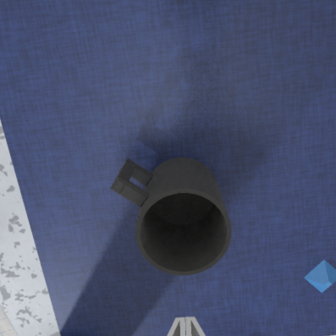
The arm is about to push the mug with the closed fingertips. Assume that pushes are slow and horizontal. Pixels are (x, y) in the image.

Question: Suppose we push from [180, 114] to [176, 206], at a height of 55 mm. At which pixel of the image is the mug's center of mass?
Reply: [176, 204]

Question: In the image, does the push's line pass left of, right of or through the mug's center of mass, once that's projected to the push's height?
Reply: Through it

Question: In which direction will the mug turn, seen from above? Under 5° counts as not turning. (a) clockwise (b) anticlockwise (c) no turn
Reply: c
